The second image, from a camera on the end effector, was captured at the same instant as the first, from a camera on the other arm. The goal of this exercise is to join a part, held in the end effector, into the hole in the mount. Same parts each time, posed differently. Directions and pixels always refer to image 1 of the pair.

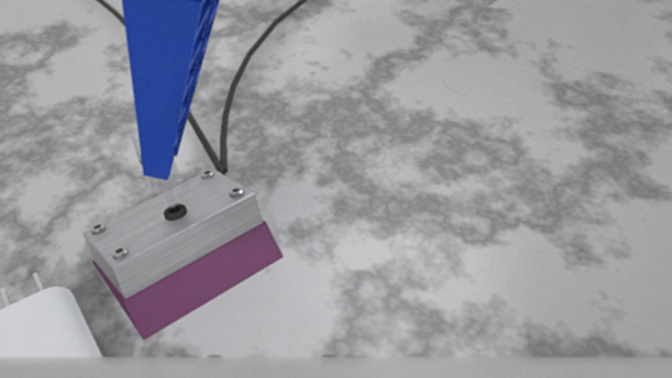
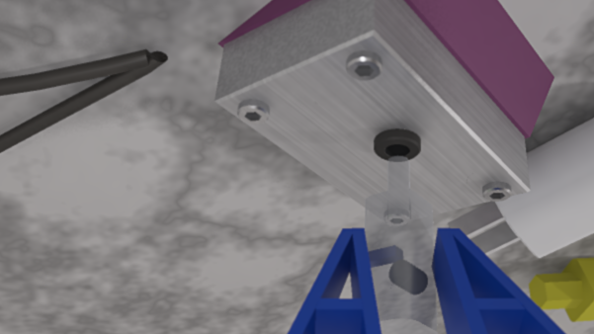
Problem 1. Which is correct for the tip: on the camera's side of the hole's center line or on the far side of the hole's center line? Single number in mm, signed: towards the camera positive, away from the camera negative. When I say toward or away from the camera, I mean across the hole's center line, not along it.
0.2

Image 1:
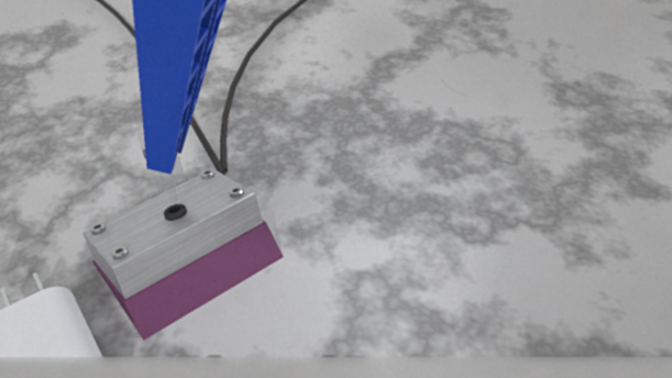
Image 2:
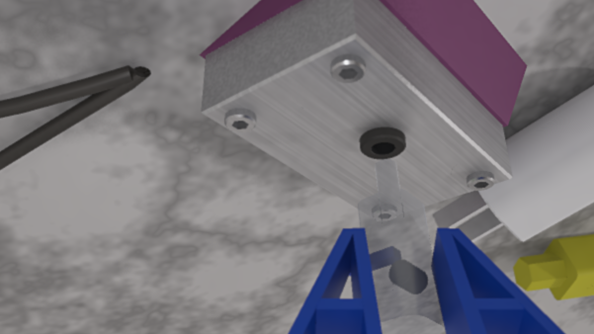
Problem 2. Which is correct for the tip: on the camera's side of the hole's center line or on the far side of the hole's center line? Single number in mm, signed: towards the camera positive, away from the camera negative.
0.4
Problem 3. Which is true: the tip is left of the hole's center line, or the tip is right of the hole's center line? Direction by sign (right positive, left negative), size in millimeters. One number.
1.0

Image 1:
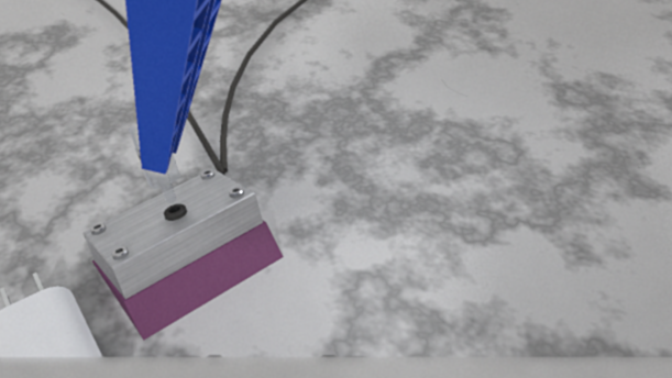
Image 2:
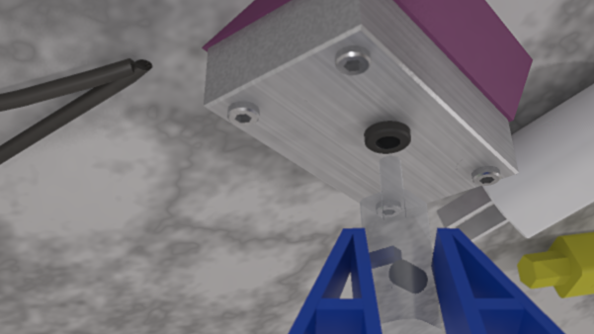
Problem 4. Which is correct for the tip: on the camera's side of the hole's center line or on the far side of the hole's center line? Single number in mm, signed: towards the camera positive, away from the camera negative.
0.0
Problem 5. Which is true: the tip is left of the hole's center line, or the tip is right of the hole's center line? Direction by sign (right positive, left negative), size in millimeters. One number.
0.0

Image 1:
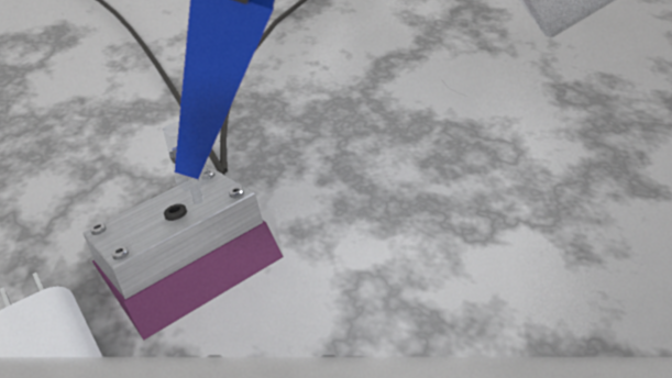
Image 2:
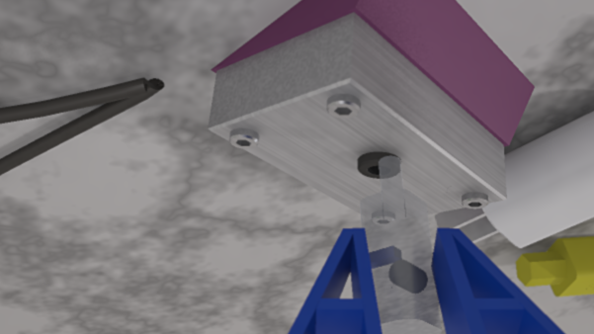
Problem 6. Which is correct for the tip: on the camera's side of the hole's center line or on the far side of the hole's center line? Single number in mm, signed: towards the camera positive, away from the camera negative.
5.1
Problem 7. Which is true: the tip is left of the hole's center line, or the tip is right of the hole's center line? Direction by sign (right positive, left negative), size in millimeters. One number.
10.0

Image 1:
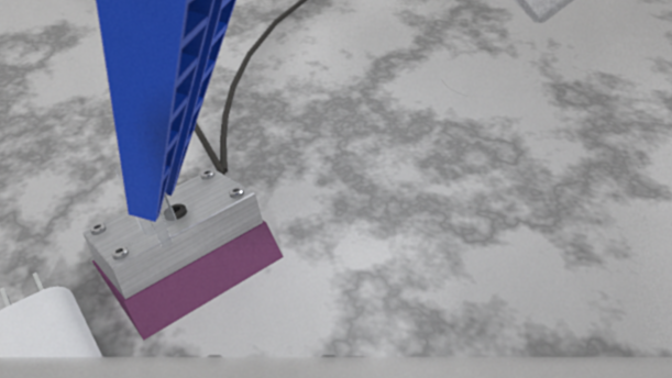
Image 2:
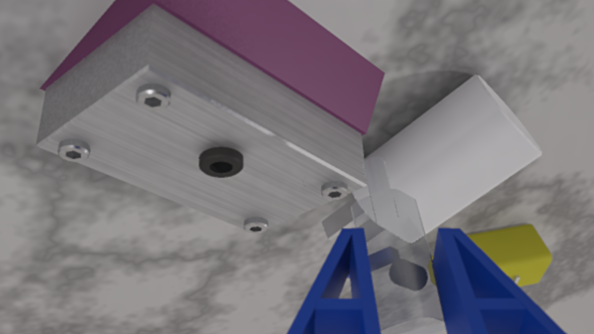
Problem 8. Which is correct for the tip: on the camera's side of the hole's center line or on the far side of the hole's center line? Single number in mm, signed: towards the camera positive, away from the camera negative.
31.1
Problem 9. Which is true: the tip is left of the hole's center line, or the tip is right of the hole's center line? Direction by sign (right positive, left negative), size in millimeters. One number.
-6.8
